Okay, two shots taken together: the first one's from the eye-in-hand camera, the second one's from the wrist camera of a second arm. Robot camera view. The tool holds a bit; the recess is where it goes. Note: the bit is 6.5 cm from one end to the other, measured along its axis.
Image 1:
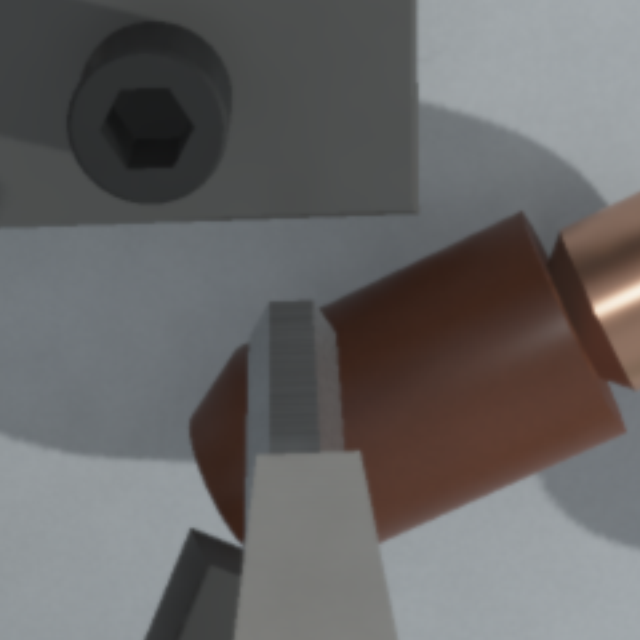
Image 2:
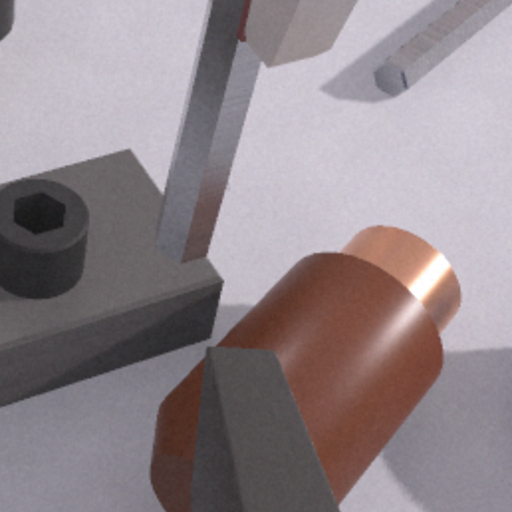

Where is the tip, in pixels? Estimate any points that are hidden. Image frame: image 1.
(292, 333)
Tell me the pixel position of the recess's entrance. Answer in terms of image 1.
(147, 128)
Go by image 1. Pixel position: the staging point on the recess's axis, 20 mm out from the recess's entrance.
(126, 206)
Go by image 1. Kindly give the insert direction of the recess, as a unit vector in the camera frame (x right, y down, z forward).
[0.02, -0.42, 0.91]
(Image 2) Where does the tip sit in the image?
(180, 243)
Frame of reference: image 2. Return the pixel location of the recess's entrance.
(38, 212)
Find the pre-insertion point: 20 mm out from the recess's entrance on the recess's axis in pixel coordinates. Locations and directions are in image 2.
(46, 99)
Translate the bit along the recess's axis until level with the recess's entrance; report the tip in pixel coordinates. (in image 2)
(174, 277)
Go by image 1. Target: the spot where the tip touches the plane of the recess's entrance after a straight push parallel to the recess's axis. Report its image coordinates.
(292, 304)
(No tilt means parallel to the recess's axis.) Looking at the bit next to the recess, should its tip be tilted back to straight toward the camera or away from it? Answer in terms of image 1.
Its tip should be tilted back away from the camera.
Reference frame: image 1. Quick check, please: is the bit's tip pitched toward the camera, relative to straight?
Yes
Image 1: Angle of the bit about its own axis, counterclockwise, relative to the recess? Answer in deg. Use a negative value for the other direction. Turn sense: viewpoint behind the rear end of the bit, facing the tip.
0
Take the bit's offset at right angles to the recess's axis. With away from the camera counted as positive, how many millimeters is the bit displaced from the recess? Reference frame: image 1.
13.9 mm
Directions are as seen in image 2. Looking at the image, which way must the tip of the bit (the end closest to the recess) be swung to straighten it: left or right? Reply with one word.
right
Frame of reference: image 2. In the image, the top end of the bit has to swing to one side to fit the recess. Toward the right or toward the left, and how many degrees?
Toward the left, 2°
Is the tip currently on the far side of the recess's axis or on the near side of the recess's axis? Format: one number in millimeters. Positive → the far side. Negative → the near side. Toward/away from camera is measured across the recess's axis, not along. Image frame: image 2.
-7.7
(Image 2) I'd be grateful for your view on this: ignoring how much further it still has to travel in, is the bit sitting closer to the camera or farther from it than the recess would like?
closer
